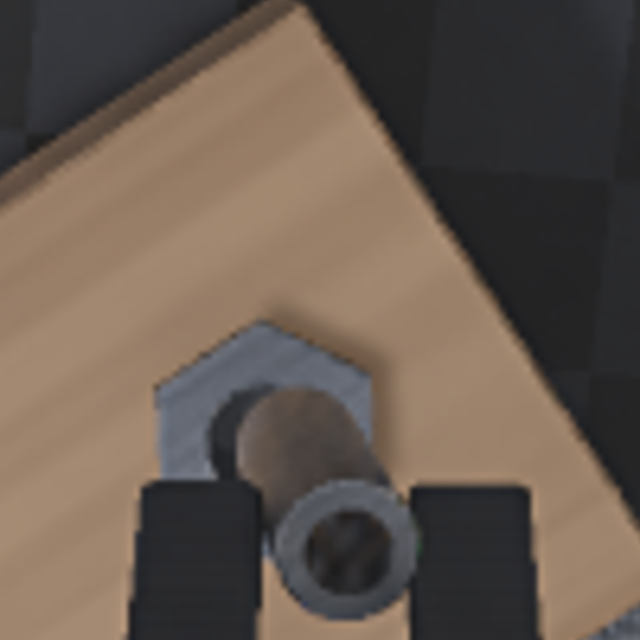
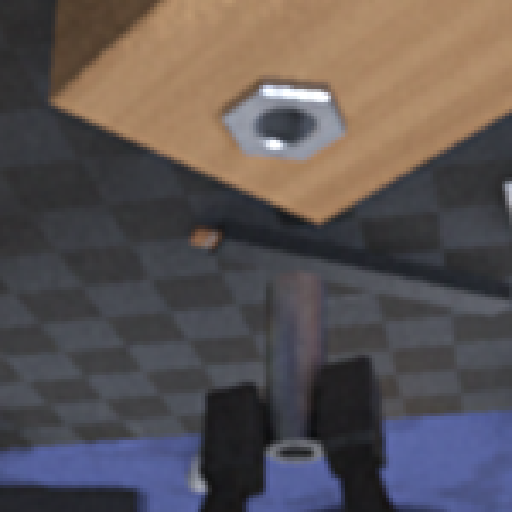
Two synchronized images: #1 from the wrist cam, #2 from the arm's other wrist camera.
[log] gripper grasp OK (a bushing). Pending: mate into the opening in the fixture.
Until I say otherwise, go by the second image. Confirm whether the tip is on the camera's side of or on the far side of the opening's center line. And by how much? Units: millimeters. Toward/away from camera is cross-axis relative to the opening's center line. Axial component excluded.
4.9 mm to the far side
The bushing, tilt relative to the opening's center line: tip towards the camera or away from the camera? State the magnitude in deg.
1° away
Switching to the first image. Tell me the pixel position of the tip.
[298, 448]
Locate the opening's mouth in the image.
[268, 445]
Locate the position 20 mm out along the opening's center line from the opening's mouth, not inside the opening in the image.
[292, 504]
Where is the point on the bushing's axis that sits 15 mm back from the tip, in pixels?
[325, 504]
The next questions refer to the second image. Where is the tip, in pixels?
[296, 286]
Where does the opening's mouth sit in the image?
[284, 127]
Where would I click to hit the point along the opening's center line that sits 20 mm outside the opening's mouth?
[286, 241]
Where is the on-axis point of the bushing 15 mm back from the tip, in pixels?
[296, 378]
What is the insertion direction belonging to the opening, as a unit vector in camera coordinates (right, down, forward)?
[-0.01, -0.91, 0.42]
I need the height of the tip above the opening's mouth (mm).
24.8
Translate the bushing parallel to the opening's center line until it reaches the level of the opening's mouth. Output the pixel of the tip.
[293, 146]
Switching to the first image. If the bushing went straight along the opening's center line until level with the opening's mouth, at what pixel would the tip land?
[267, 382]
